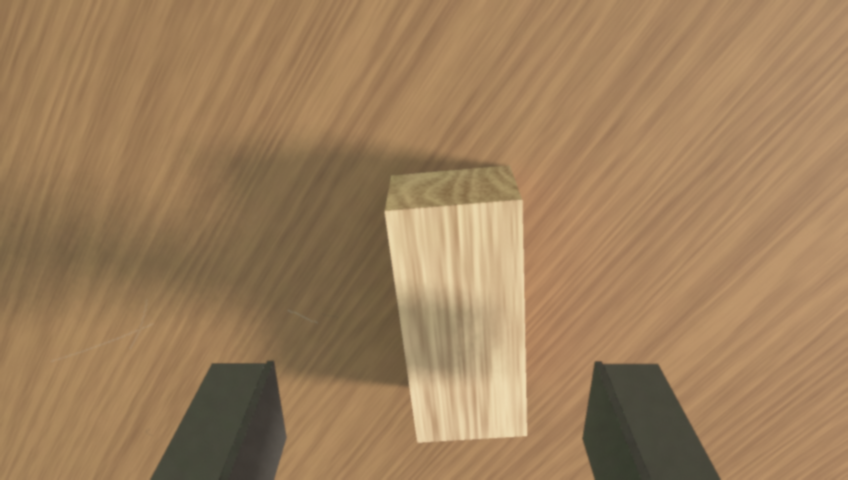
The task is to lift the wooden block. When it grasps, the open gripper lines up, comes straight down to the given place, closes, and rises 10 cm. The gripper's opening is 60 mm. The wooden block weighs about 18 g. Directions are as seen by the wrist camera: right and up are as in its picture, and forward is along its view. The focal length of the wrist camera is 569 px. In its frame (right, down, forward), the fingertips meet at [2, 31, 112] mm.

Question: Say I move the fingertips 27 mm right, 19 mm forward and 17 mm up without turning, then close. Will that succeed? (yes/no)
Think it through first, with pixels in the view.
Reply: Open fingertips: [420, 303] and [682, 303]
Their height above the table: 7 mm
Way in: a finger hits the wooden block at [418, 367].
Answer: no
